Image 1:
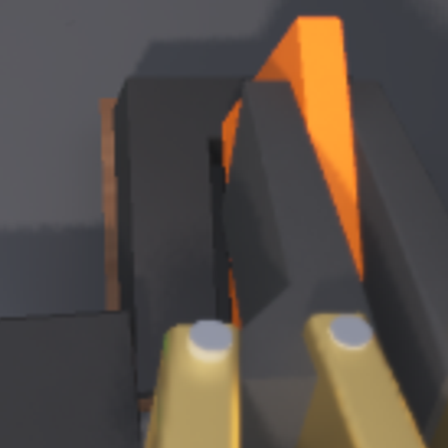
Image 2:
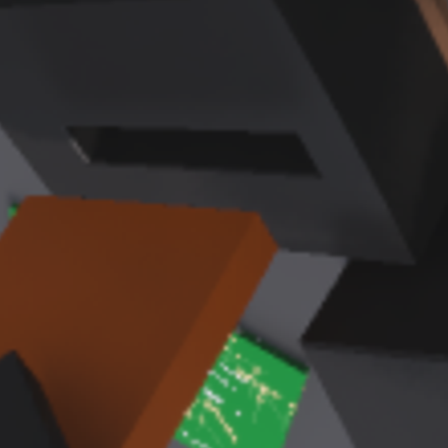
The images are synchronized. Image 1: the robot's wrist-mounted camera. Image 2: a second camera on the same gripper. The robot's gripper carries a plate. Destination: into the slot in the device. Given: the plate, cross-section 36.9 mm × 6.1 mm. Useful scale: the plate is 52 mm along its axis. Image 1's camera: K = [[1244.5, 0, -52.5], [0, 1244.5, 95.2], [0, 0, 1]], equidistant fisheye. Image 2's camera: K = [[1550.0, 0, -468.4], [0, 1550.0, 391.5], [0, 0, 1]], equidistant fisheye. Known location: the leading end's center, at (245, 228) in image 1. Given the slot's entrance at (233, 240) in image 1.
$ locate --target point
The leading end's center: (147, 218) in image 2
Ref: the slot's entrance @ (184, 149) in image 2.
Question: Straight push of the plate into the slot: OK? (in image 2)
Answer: Yes. It's lined up and straight, so guide it straight in.
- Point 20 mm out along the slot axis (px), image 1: (259, 217)
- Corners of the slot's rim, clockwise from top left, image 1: (209, 138), (246, 138), (257, 345), (219, 346)
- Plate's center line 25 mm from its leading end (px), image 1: (281, 197)
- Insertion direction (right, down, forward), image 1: [0.01, 0.29, 0.96]
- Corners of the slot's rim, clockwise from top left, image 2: (62, 127), (296, 135), (319, 176), (87, 163)
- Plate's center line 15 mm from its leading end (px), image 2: (88, 315)
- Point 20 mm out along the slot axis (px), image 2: (110, 274)
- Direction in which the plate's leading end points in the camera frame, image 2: [0.59, -0.79, 0.17]
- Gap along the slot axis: 10.9 mm
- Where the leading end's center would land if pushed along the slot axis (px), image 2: (185, 151)
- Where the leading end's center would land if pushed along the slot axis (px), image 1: (232, 240)
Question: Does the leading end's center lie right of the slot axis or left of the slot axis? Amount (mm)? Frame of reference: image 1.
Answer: 0.3 mm left
